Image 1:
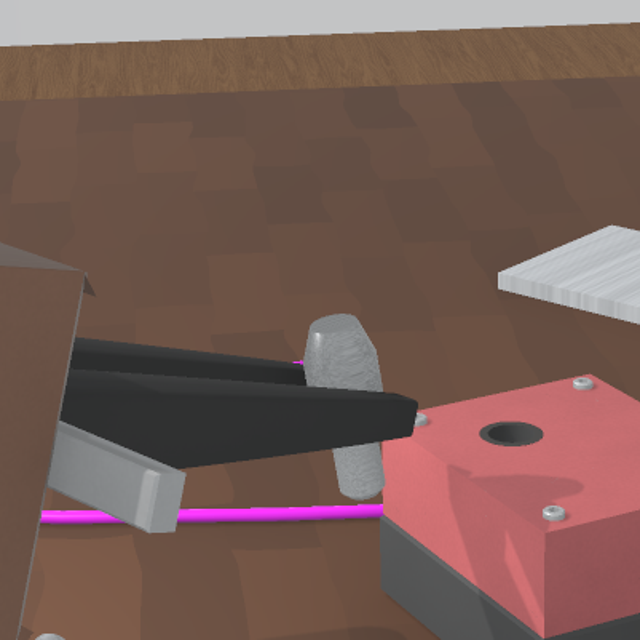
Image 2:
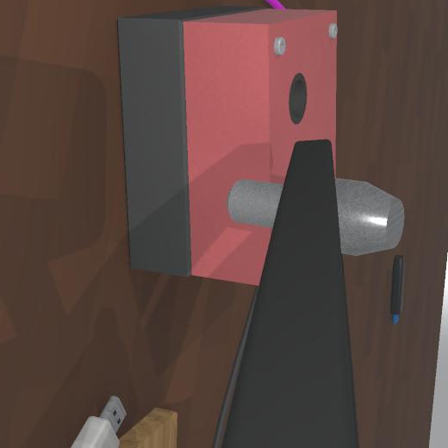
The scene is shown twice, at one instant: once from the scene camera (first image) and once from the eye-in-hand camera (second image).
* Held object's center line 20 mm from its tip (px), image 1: (347, 398)
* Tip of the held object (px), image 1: (363, 492)
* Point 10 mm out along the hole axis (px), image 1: (511, 388)
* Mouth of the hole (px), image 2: (298, 98)
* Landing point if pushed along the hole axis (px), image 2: (228, 199)
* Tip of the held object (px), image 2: (235, 199)
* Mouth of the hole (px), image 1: (511, 433)
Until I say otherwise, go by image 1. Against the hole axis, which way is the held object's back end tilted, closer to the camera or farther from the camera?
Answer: Closer
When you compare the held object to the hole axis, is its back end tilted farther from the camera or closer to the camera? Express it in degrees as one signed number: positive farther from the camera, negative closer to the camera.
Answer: -3
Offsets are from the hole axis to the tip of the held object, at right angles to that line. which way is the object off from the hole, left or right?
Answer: left
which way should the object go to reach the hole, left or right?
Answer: right
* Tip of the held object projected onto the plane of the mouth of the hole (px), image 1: (364, 499)
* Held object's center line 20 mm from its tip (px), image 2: (320, 212)
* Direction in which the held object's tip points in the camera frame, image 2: [-0.88, -0.07, 0.47]
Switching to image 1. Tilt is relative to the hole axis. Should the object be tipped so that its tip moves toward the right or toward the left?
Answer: Its tip should move toward the left.
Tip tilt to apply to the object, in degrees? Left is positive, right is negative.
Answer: +8°
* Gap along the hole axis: 2 mm
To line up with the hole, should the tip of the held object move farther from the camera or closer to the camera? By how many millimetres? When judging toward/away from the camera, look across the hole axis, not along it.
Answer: 33 mm farther
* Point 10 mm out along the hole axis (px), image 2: (335, 101)
